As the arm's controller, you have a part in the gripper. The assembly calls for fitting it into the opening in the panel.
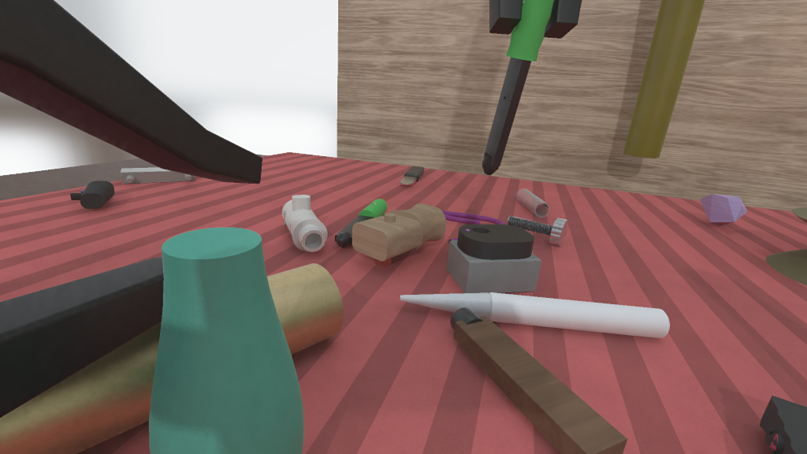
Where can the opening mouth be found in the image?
(480, 230)

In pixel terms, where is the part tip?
(487, 173)

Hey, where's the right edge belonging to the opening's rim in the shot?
(489, 231)

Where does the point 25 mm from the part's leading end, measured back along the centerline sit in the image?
(502, 121)

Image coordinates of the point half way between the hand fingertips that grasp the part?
(531, 28)

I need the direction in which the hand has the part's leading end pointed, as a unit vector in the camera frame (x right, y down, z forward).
[-0.15, 0.85, 0.50]

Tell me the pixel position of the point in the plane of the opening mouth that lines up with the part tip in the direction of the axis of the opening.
(480, 231)

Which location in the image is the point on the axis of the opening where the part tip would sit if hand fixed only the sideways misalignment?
(488, 173)

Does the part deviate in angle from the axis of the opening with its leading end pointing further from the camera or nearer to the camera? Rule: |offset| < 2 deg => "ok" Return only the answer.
Further

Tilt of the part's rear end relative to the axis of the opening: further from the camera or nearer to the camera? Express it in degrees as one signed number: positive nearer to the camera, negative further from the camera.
+10

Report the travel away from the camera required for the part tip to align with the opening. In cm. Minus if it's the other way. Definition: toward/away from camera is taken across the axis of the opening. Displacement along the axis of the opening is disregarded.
+0.20

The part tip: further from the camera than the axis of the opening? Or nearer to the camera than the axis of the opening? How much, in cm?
0.20 cm nearer

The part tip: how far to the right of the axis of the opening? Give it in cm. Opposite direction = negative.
-0.04

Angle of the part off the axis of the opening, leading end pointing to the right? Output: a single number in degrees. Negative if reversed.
-8
